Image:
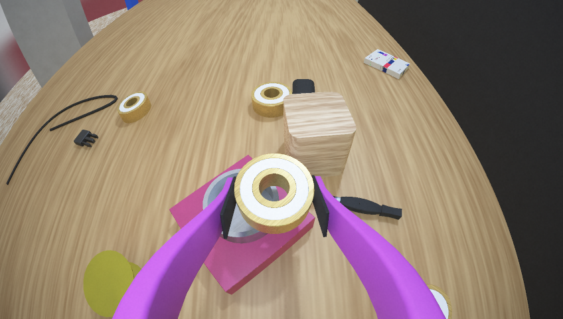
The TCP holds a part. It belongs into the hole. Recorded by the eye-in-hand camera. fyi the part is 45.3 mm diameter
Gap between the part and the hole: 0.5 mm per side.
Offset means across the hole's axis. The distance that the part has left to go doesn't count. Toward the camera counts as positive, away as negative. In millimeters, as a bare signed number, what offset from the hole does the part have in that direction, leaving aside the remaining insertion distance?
11
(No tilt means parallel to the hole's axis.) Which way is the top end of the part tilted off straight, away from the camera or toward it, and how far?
Toward the camera, 6 degrees
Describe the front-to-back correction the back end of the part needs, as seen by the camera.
Leaning away from the camera
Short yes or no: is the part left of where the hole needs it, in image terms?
No
